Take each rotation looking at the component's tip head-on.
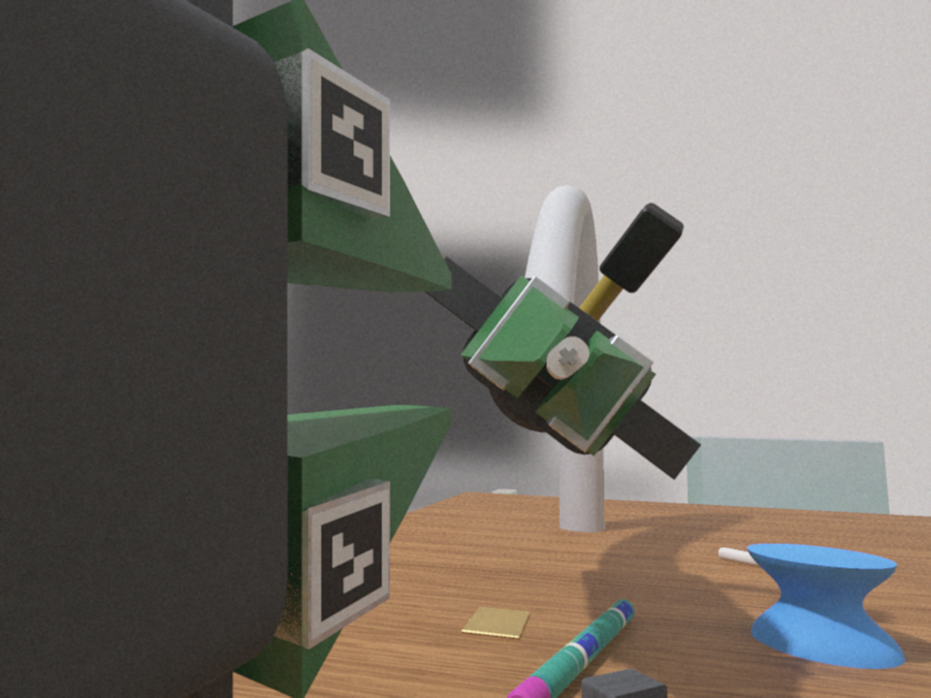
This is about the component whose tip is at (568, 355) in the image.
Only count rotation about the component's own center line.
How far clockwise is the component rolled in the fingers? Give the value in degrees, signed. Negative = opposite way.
12
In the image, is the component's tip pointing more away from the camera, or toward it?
Toward
